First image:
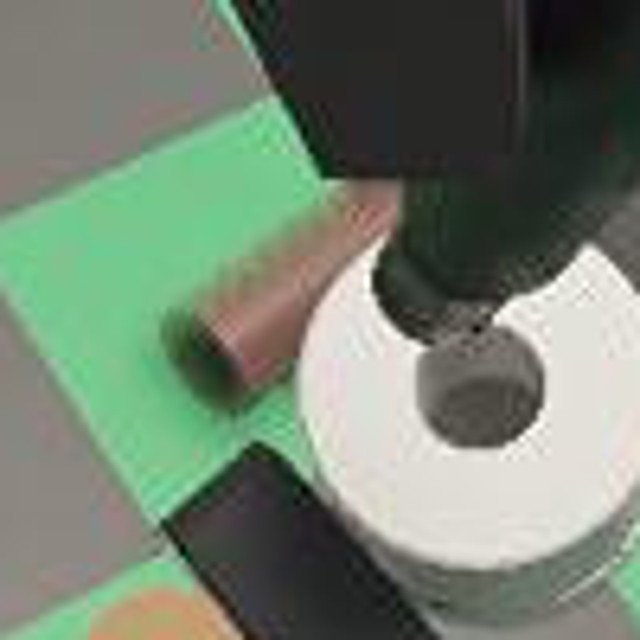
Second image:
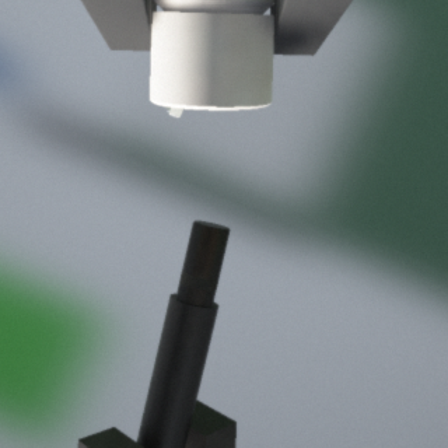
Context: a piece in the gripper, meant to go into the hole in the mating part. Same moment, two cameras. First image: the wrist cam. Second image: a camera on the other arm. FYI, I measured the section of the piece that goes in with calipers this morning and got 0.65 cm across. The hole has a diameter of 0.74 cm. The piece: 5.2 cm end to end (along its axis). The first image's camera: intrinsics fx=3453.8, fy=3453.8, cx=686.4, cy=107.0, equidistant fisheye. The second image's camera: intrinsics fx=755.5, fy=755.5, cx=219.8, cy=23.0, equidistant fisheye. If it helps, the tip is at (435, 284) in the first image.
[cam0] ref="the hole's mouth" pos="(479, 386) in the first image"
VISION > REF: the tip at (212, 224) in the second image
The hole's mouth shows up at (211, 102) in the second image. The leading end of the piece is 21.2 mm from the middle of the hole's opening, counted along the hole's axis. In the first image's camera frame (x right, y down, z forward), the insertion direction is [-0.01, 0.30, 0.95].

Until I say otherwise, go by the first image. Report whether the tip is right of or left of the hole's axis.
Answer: left

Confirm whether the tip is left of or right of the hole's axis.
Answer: left

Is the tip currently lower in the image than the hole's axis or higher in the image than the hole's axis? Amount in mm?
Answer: 0 mm
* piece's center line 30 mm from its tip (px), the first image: (578, 96)
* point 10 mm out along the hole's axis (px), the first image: (470, 343)
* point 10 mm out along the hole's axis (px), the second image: (209, 161)
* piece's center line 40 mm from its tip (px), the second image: (162, 436)
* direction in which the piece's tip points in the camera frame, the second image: [0.22, -0.96, 0.15]
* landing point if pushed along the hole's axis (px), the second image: (215, 101)
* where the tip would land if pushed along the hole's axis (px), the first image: (457, 381)
